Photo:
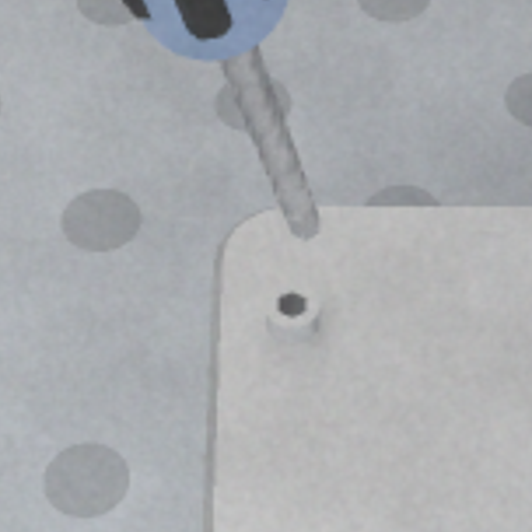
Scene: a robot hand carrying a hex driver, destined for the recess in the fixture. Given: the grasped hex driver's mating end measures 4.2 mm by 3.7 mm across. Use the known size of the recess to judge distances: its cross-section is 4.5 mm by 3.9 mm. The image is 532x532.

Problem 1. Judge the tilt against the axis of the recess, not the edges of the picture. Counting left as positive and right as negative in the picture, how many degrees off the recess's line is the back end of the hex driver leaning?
6°
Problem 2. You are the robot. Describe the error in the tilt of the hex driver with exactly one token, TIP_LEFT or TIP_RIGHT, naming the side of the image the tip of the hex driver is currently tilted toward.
TIP_RIGHT
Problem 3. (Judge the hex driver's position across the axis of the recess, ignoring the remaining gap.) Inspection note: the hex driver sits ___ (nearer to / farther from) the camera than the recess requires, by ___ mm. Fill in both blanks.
Nearer to, 1.0 mm
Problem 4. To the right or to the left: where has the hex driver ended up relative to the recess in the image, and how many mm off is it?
To the right, 2.1 mm
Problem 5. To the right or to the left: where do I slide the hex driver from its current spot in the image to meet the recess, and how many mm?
To the left, 2.1 mm
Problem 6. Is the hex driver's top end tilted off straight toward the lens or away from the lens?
Toward the lens, 22 degrees.
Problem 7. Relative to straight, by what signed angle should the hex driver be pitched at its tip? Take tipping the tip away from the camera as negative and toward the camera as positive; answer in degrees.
+22°
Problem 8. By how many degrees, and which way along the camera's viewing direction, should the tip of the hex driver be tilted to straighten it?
22° toward the camera
